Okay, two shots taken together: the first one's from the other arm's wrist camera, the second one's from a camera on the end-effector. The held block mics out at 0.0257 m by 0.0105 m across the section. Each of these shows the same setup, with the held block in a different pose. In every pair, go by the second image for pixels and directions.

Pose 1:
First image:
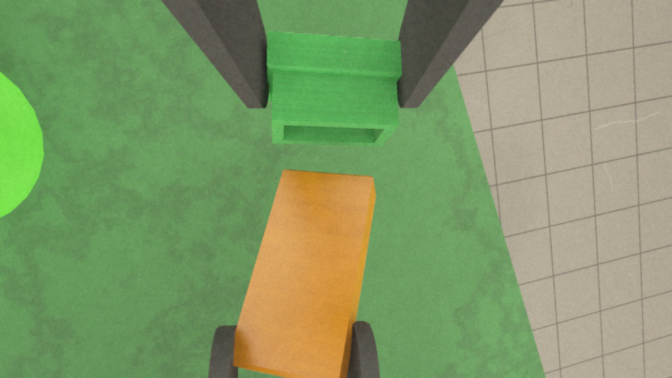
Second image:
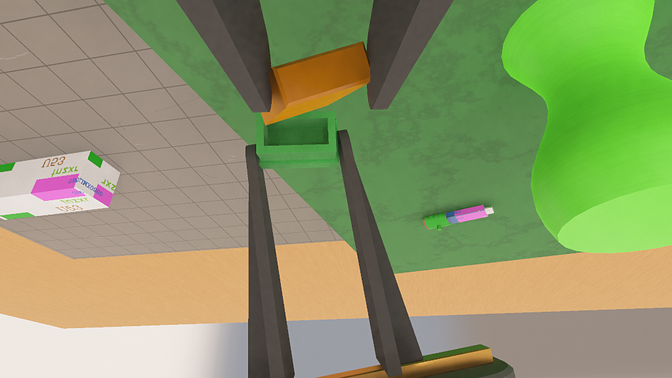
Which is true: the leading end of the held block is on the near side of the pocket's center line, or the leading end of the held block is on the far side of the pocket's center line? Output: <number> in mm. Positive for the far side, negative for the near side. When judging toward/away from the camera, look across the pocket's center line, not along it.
8.3
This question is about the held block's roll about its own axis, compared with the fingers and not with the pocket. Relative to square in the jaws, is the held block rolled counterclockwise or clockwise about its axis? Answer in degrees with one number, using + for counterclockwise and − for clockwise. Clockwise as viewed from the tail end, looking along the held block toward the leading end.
18
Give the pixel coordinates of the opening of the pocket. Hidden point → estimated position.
(296,131)
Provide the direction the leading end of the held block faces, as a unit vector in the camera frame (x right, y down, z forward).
[-0.28, -0.07, 0.96]

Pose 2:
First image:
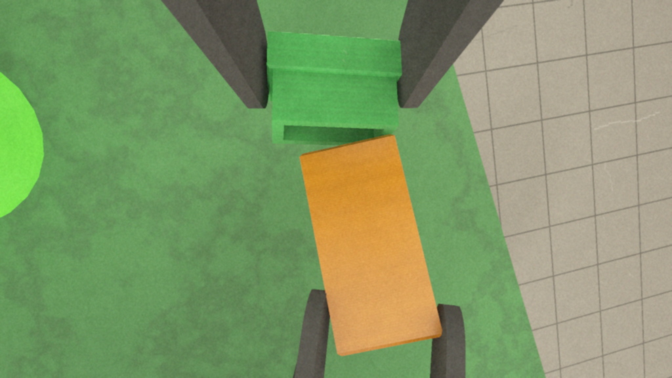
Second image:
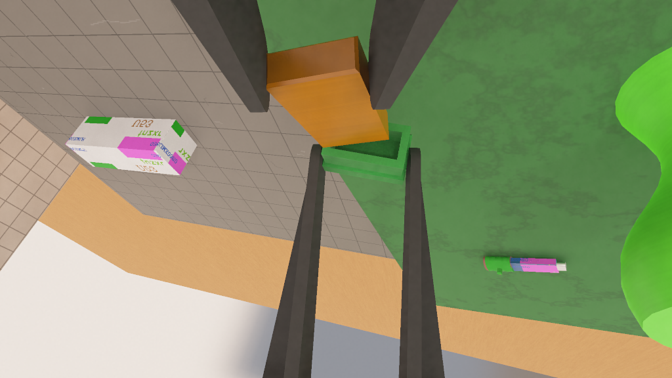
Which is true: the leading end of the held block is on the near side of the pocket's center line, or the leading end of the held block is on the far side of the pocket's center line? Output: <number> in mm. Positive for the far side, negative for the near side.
3.0
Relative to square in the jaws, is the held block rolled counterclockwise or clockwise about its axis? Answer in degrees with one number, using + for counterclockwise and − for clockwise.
-1
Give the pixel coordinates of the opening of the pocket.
(366,140)
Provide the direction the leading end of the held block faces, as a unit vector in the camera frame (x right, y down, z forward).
[0.27, 0.21, 0.94]

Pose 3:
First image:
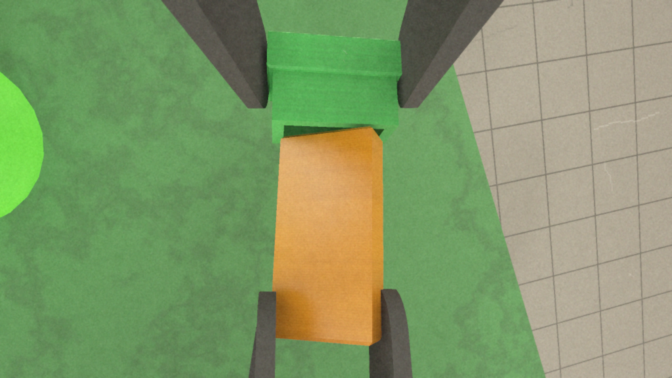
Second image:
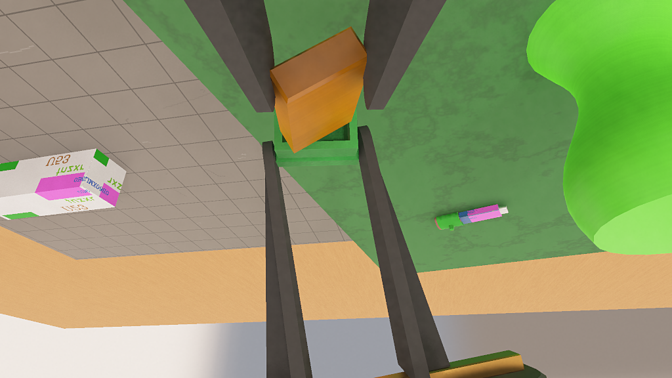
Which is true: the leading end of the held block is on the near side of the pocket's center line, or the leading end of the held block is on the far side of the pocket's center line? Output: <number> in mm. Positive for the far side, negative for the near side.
0.1
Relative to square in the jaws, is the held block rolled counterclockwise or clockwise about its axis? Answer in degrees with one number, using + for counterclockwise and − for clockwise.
29
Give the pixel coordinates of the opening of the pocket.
(315,127)
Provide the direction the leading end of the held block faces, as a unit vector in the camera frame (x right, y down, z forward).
[-0.07, 0.16, 0.98]
